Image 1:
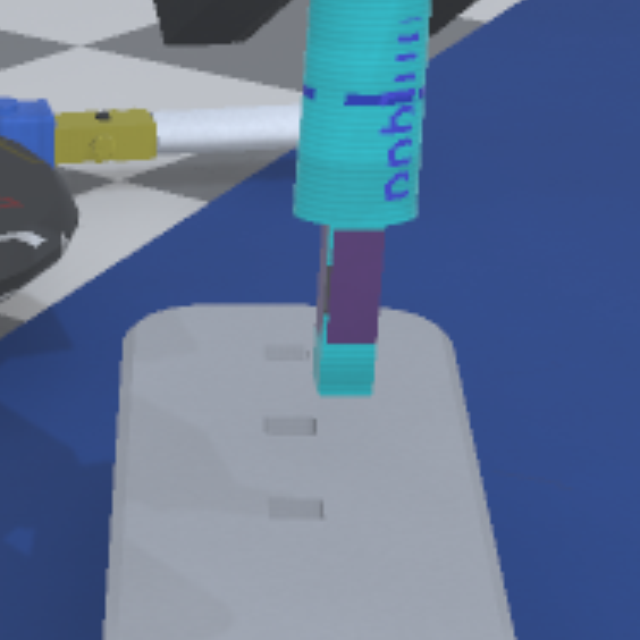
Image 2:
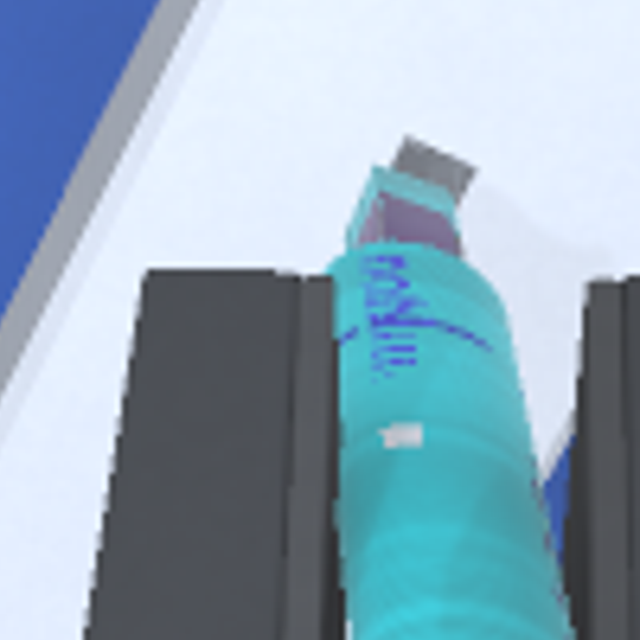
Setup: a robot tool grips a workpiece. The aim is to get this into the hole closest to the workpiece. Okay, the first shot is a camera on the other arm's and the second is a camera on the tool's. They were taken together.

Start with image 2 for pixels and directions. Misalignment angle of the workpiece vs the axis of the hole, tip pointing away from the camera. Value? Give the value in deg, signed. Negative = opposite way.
1

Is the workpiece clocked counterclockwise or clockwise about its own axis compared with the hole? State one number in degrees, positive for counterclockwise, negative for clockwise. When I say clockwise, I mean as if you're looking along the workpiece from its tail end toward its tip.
5

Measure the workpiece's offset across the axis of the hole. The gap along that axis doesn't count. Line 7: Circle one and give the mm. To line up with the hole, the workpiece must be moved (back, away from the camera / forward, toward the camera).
Back, away from the camera, 2.8 mm

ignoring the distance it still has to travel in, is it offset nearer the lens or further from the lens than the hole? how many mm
nearer the lens, 2.8 mm

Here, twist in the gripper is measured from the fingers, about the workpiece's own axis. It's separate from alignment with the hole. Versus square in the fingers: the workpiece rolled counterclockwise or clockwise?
clockwise

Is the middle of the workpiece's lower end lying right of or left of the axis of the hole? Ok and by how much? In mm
left, 1.6 mm
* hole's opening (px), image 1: (295, 508)
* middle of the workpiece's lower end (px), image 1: (342, 386)
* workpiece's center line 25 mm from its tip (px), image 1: (365, 65)
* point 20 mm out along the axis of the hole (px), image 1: (306, 263)
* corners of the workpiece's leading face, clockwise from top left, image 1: (312, 377), (365, 377), (372, 396), (318, 396)
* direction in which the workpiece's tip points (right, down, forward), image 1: [0.02, 0.91, 0.42]
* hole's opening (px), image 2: (424, 186)
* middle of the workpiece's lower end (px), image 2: (397, 212)
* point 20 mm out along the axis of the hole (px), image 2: (455, 330)
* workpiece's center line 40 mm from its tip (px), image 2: (451, 571)
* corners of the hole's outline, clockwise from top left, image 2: (406, 135), (478, 168), (441, 236), (370, 204)
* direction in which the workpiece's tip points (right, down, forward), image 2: [-0.07, -0.34, 0.94]
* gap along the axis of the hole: 10.6 mm
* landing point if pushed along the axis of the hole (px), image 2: (383, 142)
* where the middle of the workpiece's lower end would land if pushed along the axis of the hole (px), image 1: (335, 515)
